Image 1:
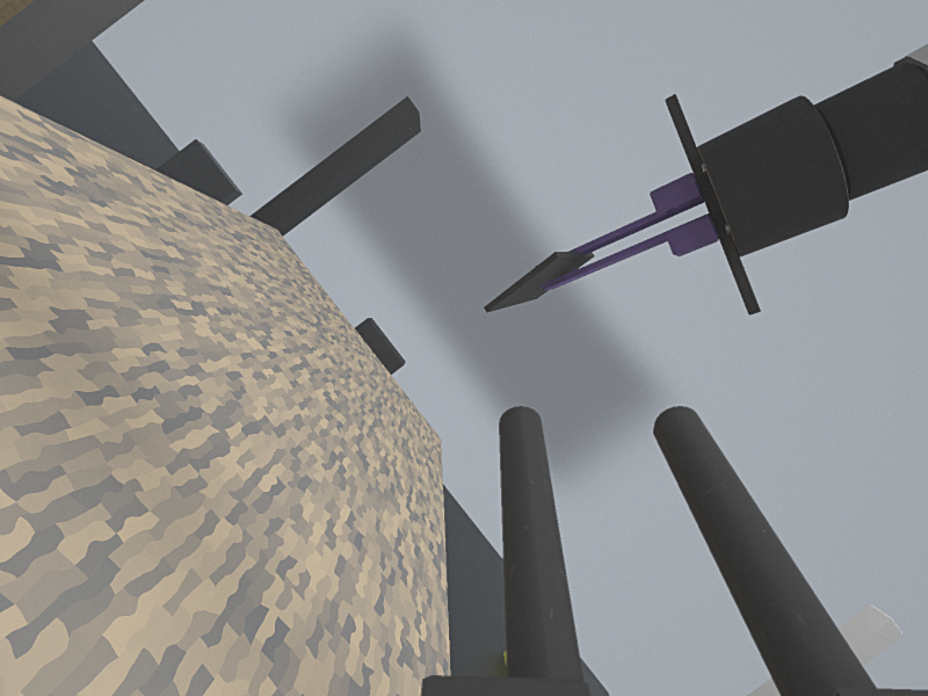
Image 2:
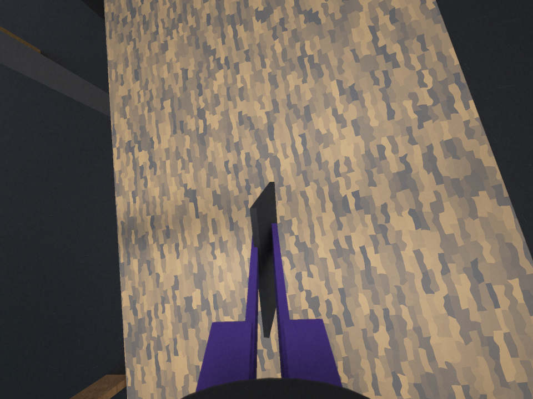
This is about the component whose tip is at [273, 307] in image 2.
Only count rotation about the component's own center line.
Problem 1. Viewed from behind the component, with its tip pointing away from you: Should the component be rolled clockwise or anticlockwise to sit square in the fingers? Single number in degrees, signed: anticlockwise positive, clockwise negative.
13.6
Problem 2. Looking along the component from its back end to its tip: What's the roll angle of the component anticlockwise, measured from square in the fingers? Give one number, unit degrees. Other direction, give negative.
-13.6
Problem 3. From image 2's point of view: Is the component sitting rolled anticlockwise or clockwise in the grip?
clockwise
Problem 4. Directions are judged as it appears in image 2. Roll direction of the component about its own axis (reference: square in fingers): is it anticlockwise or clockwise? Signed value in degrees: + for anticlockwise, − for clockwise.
-13.6
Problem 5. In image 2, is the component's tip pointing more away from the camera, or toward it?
away
